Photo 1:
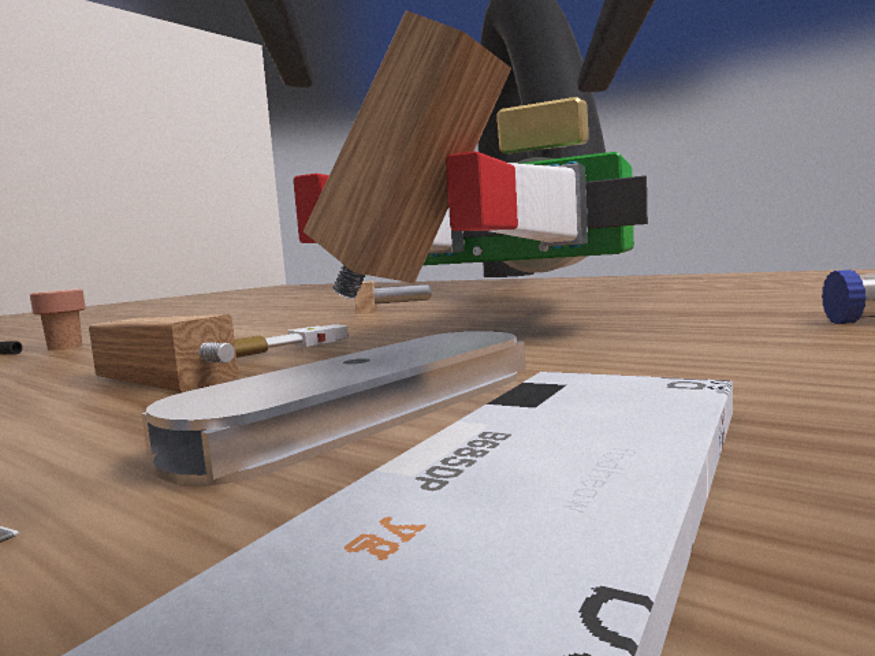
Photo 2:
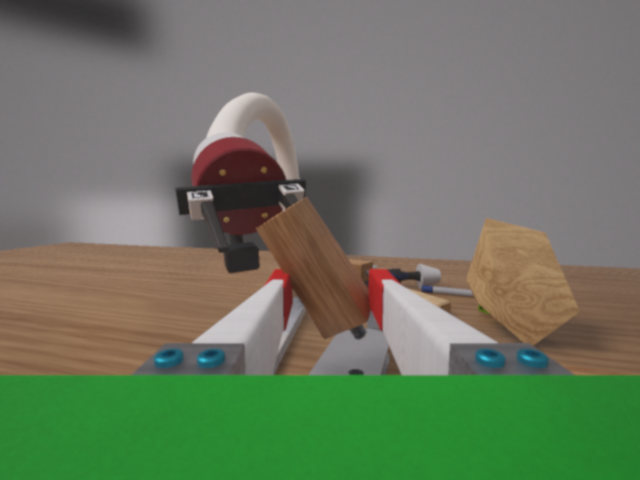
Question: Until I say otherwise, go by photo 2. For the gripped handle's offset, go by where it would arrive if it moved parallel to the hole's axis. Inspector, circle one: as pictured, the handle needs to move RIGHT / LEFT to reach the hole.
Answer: Left
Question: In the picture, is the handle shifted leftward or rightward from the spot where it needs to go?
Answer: It's shifted rightward.
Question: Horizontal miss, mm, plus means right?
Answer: 2.6 mm
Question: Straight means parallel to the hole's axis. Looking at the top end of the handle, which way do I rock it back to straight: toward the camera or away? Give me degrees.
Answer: Away from the camera, 7°
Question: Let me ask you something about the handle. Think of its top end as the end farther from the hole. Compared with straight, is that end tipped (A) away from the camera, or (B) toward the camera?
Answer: B
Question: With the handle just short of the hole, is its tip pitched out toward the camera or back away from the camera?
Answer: Back away from the camera
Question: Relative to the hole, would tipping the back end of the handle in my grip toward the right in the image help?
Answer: Yes
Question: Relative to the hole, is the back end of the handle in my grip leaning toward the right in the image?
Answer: No
